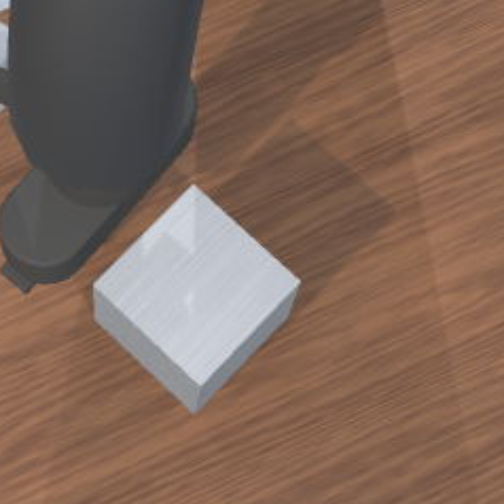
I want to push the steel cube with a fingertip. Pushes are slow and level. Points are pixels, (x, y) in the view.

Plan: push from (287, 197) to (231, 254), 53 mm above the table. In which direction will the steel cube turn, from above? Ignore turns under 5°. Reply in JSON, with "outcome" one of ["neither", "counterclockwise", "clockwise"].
{"outcome": "neither"}
